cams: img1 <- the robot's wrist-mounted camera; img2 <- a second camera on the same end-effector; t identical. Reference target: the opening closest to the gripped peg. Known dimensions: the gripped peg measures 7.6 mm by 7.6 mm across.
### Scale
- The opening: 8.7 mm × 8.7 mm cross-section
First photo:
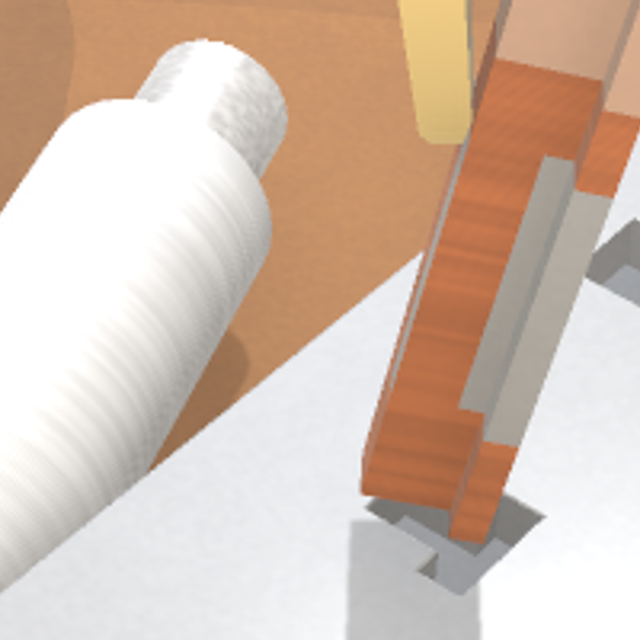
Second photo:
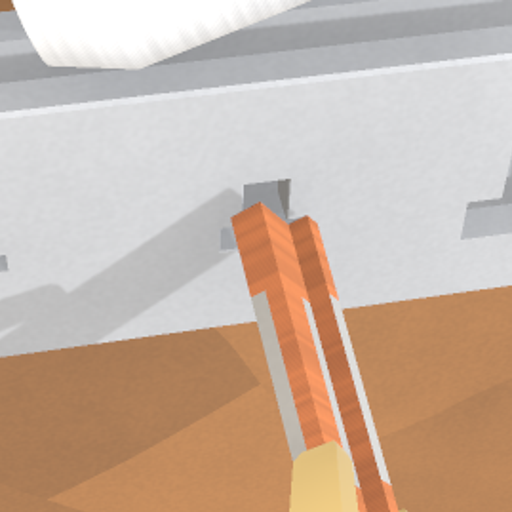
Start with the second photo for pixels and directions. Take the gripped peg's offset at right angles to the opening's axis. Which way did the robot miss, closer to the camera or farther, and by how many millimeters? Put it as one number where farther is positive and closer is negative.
-1.6 mm
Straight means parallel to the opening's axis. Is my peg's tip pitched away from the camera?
No.
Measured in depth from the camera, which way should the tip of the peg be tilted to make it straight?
Away from the camera
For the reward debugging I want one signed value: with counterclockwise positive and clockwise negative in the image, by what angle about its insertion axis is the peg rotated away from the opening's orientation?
35°
